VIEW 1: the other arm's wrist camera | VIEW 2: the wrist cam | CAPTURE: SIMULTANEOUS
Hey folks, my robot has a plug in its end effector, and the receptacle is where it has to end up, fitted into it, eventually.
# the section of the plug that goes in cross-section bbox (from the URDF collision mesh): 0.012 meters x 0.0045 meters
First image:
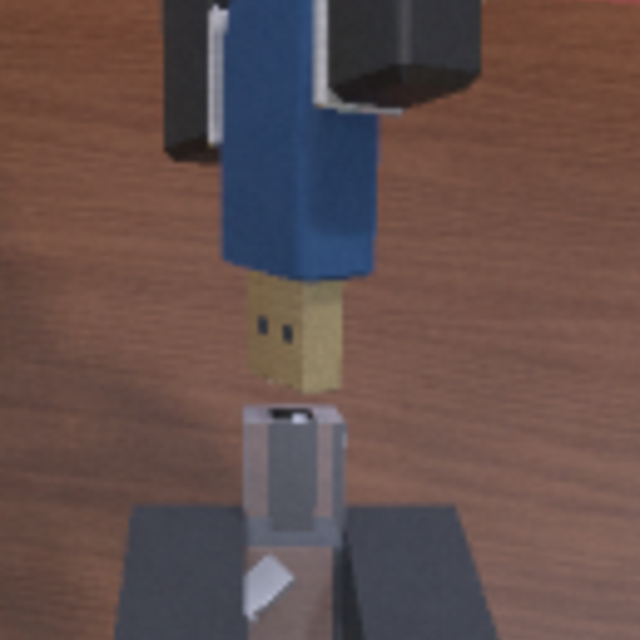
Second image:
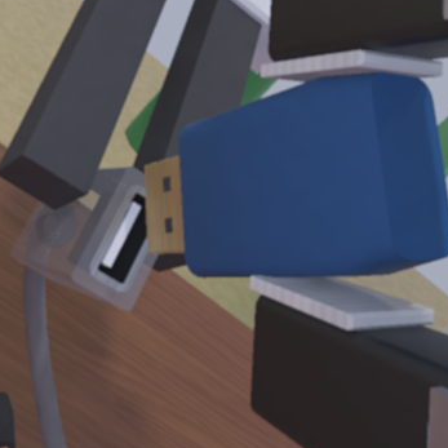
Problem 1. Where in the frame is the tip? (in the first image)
(292, 380)

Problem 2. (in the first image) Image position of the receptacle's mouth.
(291, 414)

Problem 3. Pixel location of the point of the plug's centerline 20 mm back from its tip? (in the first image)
(296, 191)

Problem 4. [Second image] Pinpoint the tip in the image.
(159, 209)

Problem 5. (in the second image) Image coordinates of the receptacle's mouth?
(129, 237)

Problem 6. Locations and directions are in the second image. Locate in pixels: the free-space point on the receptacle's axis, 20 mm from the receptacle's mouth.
(205, 251)

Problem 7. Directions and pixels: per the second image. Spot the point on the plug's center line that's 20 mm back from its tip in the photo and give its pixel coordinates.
(253, 192)

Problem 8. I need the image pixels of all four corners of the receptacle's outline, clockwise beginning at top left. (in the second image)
(135, 191), (161, 207), (123, 285), (96, 269)

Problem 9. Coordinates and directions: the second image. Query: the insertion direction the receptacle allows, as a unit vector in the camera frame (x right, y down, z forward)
[-0.43, 0.11, 0.90]

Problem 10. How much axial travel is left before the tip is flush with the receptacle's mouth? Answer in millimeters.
4.2 mm

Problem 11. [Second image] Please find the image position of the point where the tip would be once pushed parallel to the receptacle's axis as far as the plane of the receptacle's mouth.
(145, 208)

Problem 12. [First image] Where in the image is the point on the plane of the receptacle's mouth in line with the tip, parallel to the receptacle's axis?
(292, 419)

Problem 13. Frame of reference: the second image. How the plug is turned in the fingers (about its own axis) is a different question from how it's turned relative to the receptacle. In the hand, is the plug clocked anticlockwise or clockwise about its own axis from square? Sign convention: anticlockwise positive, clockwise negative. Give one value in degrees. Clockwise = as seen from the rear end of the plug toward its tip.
-1

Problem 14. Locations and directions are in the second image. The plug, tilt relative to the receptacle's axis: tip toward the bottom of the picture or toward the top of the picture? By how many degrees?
down, 8°

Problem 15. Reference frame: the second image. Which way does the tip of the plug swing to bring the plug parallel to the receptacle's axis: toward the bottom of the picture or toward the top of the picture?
up

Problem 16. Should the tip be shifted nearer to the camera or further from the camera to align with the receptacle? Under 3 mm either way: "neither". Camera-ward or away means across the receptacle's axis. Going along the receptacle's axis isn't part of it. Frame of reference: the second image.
neither

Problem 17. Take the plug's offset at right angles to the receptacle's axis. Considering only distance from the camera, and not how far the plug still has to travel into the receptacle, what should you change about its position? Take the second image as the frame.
Move it closer to the camera

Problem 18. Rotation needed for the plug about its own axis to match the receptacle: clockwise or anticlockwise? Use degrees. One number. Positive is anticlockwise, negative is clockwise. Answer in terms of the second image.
-28

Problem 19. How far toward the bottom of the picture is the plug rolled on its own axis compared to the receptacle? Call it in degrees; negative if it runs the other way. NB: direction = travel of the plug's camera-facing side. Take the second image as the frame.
28

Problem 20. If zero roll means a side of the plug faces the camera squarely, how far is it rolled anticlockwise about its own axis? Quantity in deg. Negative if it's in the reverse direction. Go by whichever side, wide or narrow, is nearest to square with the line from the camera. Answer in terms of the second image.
-9

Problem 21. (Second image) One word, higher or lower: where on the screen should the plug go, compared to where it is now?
lower

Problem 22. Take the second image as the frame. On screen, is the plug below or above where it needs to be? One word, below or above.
above

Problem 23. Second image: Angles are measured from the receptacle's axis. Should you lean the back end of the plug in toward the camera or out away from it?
toward

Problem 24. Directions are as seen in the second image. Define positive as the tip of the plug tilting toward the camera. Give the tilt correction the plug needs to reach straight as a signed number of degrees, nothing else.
-3
